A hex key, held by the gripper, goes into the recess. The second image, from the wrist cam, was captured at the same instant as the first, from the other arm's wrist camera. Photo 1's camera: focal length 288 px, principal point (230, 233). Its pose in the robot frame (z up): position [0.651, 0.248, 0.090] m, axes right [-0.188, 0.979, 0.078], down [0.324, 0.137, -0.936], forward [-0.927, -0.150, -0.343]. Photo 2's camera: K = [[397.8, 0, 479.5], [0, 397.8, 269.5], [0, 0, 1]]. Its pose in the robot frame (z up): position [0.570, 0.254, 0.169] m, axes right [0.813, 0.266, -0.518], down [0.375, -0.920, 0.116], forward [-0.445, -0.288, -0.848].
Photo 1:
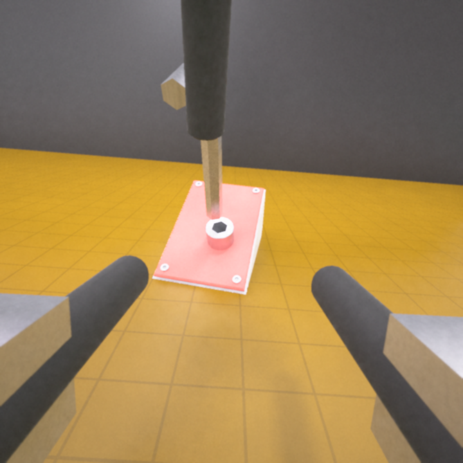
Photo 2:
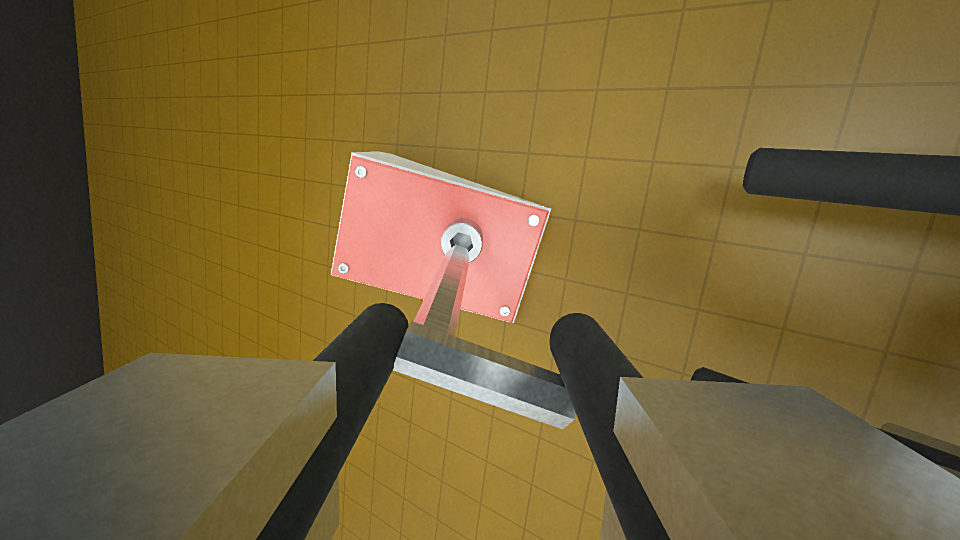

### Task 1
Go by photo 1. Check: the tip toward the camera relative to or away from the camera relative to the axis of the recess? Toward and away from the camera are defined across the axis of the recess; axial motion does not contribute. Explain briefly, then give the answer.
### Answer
Photo 1: tip at (214, 215), recess at (219, 227)
Photo 2: tip at (458, 256), recess at (461, 244)
Let g be the gap along the axis, d the offset away from photo 1's camera, and s the offset to the right in photo 1
s ≈ -2.3 mm
In photo 1 it looks 7.4 mm out along the axis: 0.65 g + 0.76 d + 0.01 s = 7.4
In photo 2 it looks 0.0 mm across the axis (right is positive): -0.95 d - 0.31 s = 0.0
Solving: g = 10.5 mm, d = 0.8 mm
Answer: away
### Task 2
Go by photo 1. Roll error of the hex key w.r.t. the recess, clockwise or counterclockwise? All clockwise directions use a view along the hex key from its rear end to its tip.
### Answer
clockwise
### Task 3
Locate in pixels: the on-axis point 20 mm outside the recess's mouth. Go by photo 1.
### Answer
(217, 204)
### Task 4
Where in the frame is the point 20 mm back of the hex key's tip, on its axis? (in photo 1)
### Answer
(213, 189)
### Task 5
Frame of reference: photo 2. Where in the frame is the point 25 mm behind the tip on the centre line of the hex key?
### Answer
(452, 272)
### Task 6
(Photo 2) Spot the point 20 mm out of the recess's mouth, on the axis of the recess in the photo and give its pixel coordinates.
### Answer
(457, 256)
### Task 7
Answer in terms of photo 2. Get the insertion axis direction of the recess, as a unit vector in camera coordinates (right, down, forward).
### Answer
[0.02, -0.29, 0.96]
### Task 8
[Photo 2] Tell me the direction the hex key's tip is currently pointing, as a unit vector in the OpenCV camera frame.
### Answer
[0.02, -0.25, 0.97]
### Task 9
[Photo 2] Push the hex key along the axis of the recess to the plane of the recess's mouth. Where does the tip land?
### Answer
(460, 249)
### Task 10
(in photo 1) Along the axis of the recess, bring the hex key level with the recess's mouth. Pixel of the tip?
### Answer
(215, 226)
